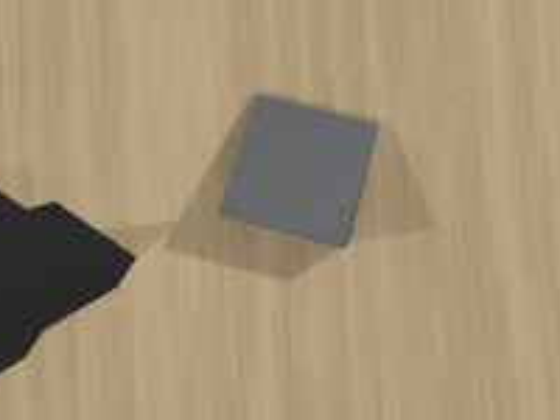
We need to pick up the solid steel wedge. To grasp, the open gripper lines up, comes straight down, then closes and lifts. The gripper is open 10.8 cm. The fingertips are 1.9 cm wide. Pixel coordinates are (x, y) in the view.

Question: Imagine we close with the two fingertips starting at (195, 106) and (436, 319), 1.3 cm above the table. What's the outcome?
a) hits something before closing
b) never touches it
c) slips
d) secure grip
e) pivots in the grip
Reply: c
